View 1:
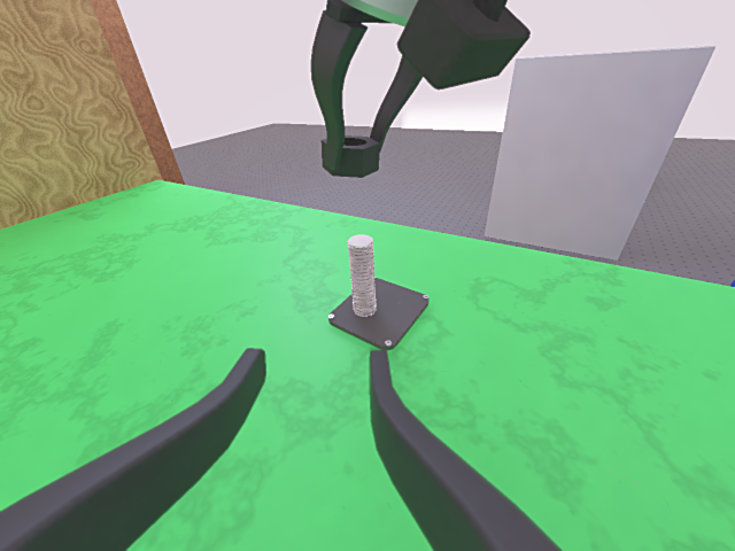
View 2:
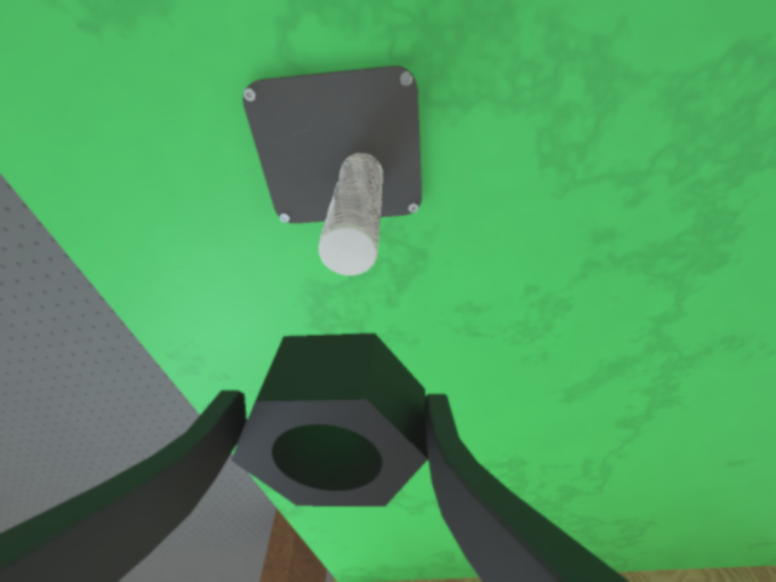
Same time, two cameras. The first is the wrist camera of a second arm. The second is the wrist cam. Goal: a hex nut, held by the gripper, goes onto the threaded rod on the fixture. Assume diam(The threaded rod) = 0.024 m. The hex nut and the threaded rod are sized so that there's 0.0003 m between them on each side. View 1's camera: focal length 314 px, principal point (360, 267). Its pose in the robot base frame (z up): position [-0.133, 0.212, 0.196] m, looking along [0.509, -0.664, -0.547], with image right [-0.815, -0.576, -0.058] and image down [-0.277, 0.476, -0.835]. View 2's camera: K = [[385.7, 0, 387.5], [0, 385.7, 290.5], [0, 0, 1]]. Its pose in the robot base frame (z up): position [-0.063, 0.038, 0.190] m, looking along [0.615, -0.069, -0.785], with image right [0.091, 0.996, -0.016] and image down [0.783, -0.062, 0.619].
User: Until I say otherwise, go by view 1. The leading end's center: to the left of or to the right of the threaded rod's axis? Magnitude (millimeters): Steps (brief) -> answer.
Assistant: Leading end at (350, 168), threaded rod at (360, 240)
Gap along the axis ≈ 64.7 mm
Pushed straight on, it lands at (355, 241)
Its miss has a component of 4.7 px left
Scale that way ≈ 1.11 px/mm
Offset = 4.7 / 1.11 = 4.2 mm
Answer: 4.2 mm left
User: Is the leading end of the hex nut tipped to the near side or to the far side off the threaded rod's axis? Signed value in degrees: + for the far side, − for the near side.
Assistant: 2
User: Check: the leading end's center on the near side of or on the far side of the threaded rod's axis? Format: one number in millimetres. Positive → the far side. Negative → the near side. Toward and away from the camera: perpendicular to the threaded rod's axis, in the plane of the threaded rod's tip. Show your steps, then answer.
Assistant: View 1: leading end at (350, 168), threaded rod at (360, 240)
View 2: leading end at (341, 389), threaded rod at (347, 252)
Let g be the gap along the axis, d the offset away from view 1's camera, and s the offset to the right in view 1
s ≈ -4.2 mm
In view 1 it looks 55.9 mm out along the axis: 0.88 g + 0.47 d = 55.9
In view 2 it looks 4.8 mm across the axis (right is positive): -0.57 d - 0.82 s = 4.8
Solving: g = 64.8 mm, d = -2.4 mm
Answer: -2.4
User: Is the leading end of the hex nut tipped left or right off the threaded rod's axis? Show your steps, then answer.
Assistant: Leading end at (350, 168)
20 mm back along its center line: (350, 142)
If it were straight, that would be at (348, 142)
The difference has a component of 2.4 px right
At about 1.34 px/mm, that's 2.4 / 1.34 = 1.8 mm
Its tail end leans asin(1.8 / 20) = 5° that way, so its leading end points left
Answer: left
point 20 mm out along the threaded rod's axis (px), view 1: (358, 219)
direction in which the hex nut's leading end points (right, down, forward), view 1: [-0.03, 0.82, 0.57]
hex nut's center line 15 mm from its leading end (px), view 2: (331, 438)
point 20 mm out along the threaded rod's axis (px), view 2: (342, 283)
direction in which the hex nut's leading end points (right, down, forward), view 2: [0.05, -0.55, 0.84]
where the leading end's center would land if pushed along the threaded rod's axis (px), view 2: (359, 255)
